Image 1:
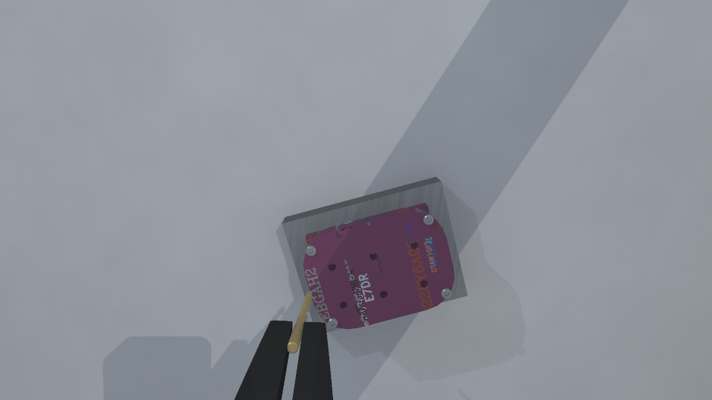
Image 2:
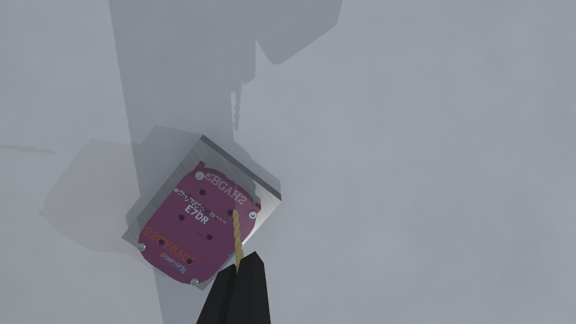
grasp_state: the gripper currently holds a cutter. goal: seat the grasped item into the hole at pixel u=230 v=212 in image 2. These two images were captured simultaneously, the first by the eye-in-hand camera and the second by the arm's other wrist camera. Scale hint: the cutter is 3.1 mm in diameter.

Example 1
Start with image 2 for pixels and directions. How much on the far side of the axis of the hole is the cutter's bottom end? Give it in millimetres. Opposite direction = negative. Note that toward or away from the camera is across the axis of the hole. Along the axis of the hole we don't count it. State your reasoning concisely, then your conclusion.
Image 2: leading end at (235, 212), hole at (230, 212)
Image 1: leading end at (310, 294), hole at (332, 267)
Let g be the gap along the axis, d the offset away from image 2's camera, and s the offset to the right in image 2
s ≈ 2.4 mm
In image 2 it looks -0.8 mm out along the axis: 0.4 g + 0.92 d - 0.01 s = -0.8
In image 1 it looks 10.6 mm out along the axis: 0.35 g - 0.67 d - 0.66 s = 10.6
Solving: g = 18.1 mm, d = -8.7 mm
So: -8.7
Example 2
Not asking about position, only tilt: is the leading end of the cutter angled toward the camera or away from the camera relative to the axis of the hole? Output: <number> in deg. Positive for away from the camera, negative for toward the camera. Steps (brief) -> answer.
Leading end at (235, 212)
30 mm back along its center line: (239, 251)
If it were straight, that would be at (230, 243)
The difference has a component of 6.7 px away from the camera
At about 2.36 px/mm, that's 6.7 / 2.36 = 2.8 mm
Its back end leans asin(2.8 / 30) = 5° that way, so its leading end points toward the camera
So: -5
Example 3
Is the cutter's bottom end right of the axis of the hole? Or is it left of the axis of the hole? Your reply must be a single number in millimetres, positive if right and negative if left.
2.4
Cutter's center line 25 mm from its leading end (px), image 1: (303, 314)
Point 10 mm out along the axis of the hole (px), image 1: (331, 276)
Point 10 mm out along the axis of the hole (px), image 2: (228, 221)
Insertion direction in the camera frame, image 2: [-0.06, -0.27, 0.96]
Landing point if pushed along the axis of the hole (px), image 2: (238, 197)
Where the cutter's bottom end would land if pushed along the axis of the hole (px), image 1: (312, 276)
